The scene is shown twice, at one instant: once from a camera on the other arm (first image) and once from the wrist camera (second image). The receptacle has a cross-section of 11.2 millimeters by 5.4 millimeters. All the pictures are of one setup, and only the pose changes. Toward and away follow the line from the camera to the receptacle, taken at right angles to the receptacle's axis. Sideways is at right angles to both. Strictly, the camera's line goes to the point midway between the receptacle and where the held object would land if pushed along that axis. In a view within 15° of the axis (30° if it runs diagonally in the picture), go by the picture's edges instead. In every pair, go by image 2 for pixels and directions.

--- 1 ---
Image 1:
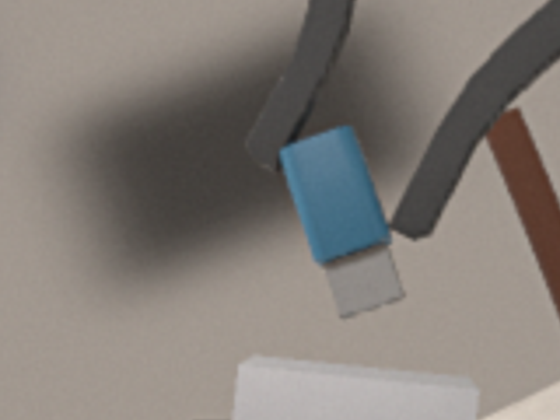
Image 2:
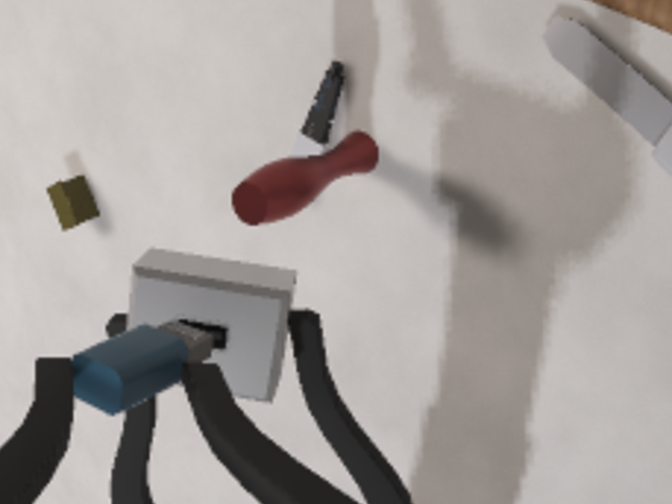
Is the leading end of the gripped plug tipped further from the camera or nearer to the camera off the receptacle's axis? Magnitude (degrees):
nearer, 11°
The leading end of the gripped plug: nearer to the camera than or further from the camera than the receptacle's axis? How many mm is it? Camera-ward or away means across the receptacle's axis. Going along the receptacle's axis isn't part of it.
nearer, 2 mm
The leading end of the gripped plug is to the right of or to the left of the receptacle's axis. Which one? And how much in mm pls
left, 1 mm
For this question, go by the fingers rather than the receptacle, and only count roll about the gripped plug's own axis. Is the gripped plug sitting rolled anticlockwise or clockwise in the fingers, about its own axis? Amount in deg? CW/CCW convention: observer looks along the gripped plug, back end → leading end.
anticlockwise, 2°

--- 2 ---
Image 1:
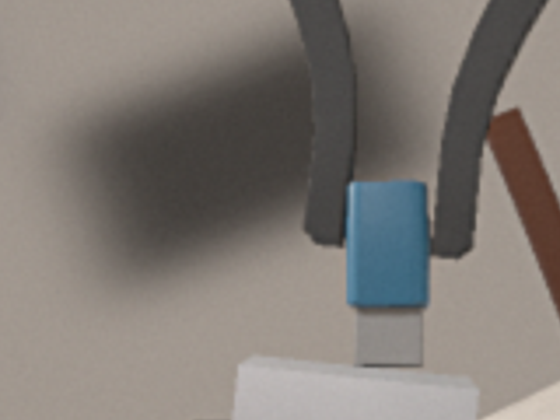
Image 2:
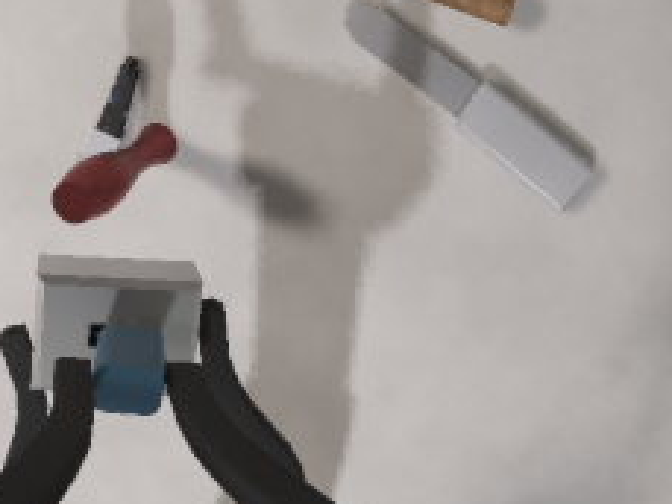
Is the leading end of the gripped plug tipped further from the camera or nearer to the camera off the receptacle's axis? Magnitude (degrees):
further, 1°
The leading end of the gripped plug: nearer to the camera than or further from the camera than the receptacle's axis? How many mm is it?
nearer, 1 mm
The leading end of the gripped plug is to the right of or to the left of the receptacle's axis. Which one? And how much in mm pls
right, 3 mm
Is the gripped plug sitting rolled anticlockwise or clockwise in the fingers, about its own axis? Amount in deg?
0°

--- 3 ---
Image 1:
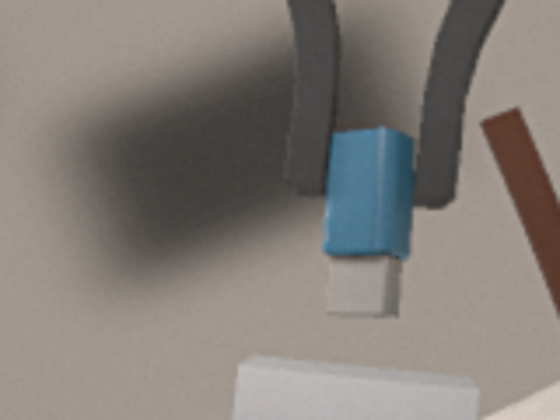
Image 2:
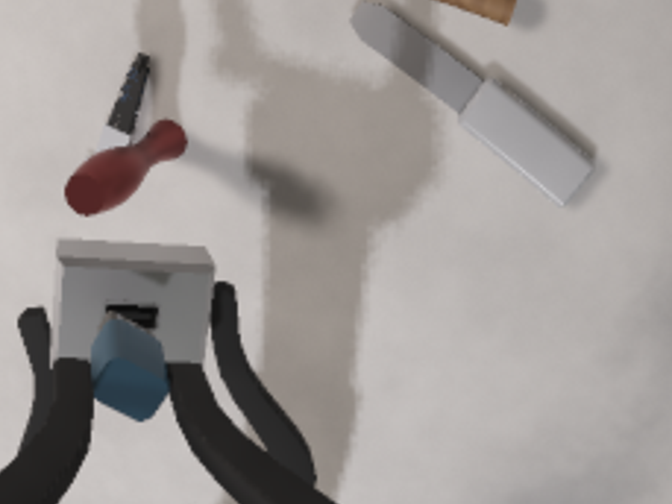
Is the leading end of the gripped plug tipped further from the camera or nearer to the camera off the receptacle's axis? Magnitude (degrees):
further, 1°
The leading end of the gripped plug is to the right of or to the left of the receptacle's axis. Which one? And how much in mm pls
left, 2 mm
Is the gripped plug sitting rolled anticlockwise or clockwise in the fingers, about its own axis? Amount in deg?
clockwise, 26°

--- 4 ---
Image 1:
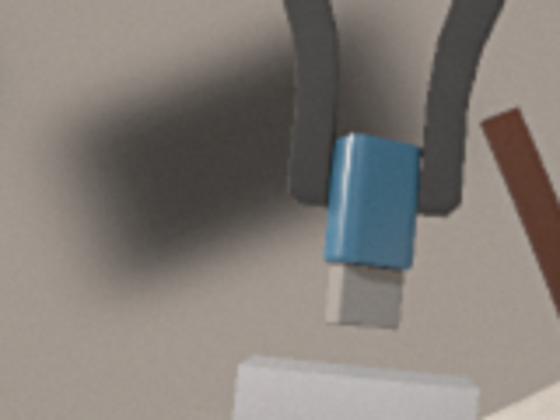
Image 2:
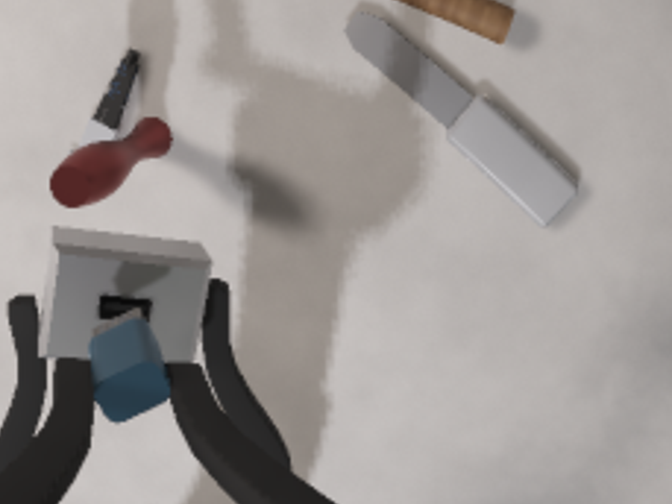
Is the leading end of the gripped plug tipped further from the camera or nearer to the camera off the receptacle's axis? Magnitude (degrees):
nearer, 2°
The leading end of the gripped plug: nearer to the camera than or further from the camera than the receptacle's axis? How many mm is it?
further, 1 mm
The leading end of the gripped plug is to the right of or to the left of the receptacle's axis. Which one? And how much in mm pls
left, 2 mm
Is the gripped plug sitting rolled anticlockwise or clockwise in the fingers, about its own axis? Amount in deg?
anticlockwise, 31°

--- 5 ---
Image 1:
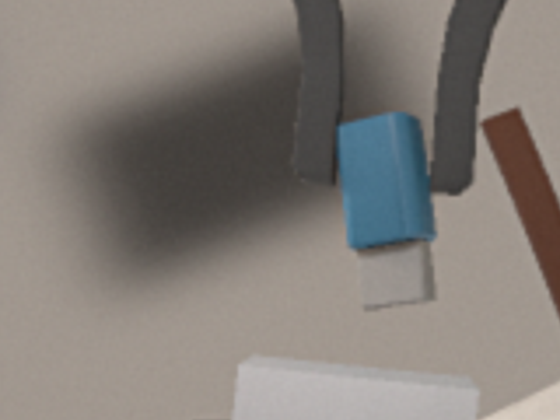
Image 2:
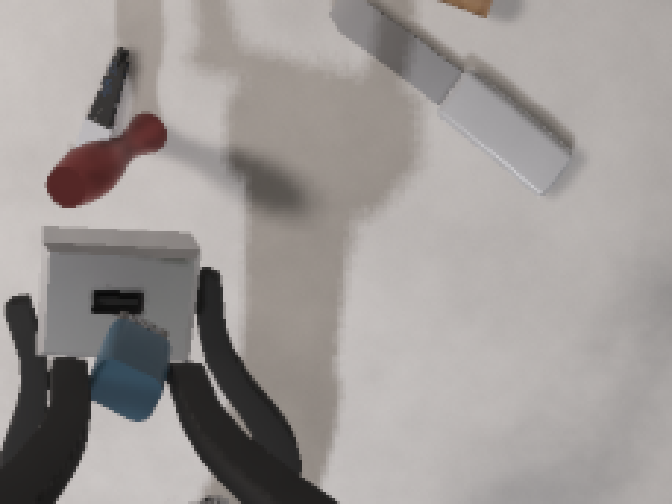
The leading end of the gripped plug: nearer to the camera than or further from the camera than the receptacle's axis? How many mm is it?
further, 3 mm
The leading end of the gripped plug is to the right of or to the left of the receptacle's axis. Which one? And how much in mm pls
right, 3 mm
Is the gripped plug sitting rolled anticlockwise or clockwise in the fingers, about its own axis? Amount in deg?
clockwise, 21°

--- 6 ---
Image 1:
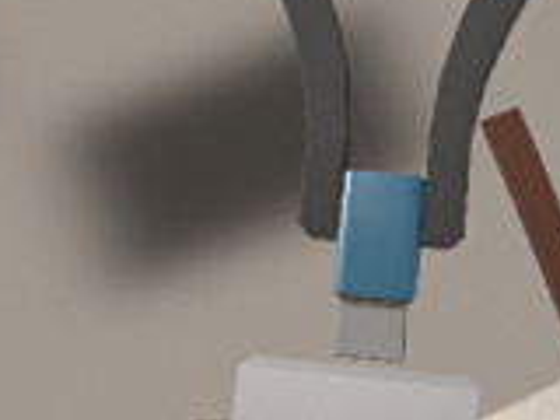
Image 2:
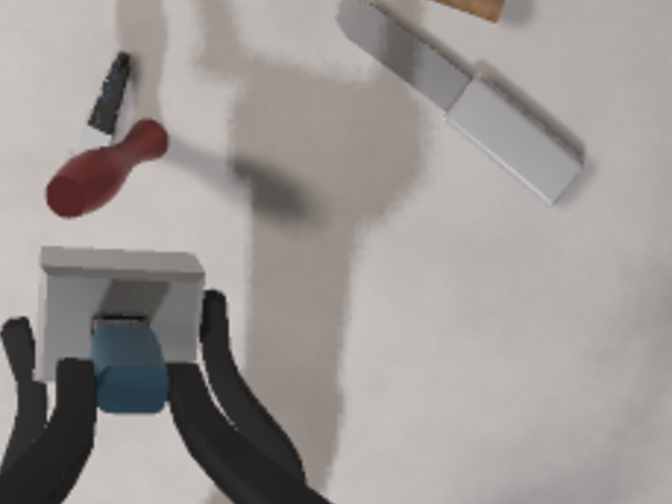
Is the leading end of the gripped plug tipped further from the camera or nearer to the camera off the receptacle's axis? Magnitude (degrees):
0°
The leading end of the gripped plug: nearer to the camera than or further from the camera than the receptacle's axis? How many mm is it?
0 mm
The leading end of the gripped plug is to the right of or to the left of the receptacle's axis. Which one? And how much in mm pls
0 mm
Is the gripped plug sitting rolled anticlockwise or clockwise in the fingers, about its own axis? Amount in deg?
0°
